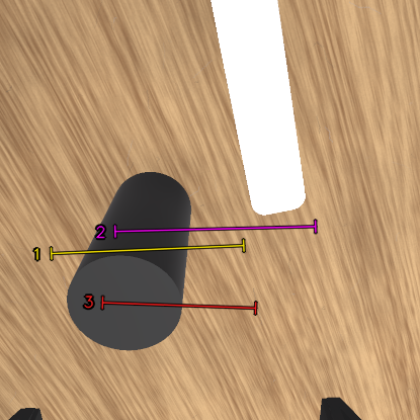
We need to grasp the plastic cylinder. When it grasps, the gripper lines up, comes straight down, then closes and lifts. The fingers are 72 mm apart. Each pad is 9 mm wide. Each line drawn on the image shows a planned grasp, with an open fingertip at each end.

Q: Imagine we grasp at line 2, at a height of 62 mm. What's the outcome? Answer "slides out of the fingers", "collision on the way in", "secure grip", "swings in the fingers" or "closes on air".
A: collision on the way in
